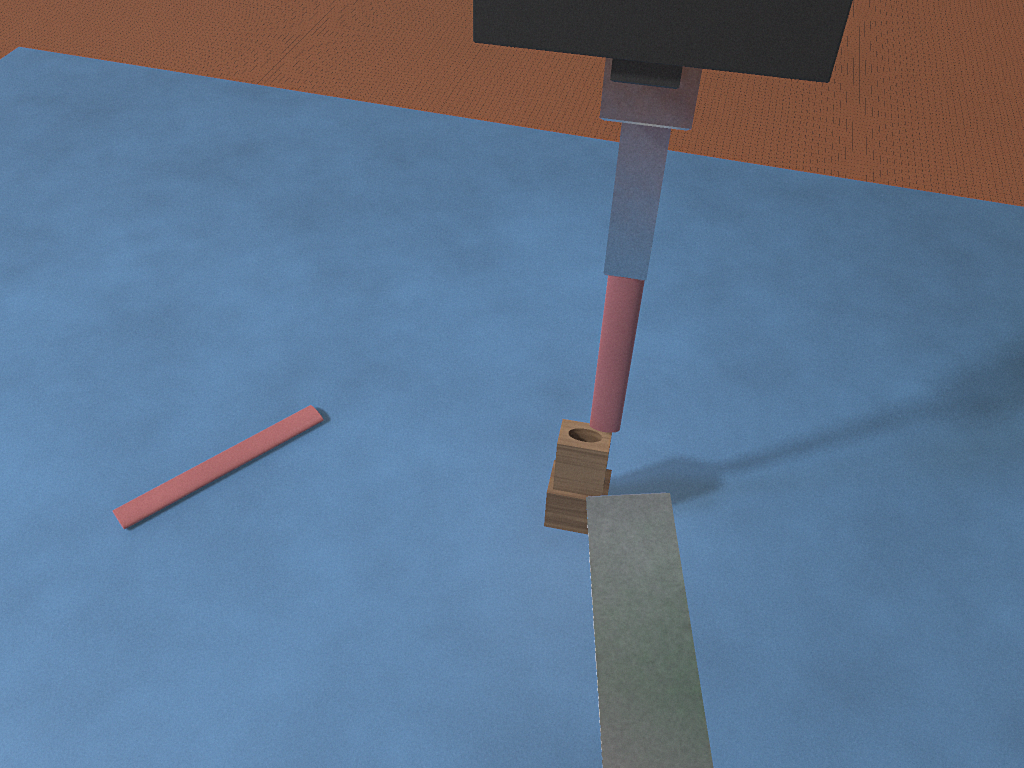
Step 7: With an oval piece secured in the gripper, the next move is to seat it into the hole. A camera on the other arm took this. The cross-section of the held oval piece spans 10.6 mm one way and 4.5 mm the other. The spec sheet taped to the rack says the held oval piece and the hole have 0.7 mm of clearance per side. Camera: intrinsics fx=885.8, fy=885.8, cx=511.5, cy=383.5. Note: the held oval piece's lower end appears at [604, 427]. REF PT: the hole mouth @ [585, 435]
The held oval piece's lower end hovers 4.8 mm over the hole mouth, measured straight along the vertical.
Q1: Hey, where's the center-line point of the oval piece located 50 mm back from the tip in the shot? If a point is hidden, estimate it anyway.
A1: [619, 325]
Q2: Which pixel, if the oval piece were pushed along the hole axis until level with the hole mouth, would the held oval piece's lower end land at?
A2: [603, 436]
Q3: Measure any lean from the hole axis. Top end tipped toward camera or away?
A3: toward
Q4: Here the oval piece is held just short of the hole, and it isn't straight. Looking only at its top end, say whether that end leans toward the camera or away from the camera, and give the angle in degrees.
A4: Toward the camera, 3°
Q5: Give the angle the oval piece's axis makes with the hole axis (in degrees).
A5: 3 degrees
